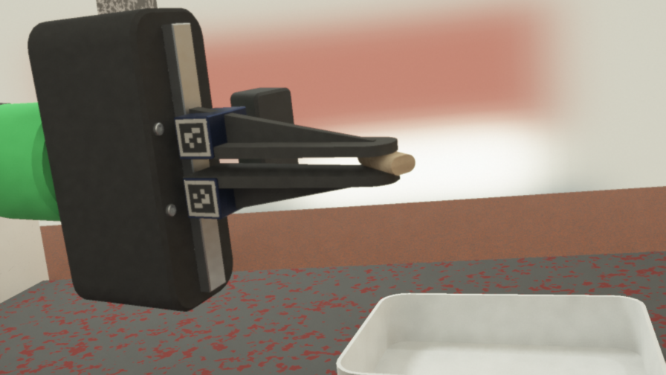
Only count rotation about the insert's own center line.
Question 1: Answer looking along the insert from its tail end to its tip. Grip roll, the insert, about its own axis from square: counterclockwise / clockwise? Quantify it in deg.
5° clockwise
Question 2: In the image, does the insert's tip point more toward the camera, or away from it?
toward
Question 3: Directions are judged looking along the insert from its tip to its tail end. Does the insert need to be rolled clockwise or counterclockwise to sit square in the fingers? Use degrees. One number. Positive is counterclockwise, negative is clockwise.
-5
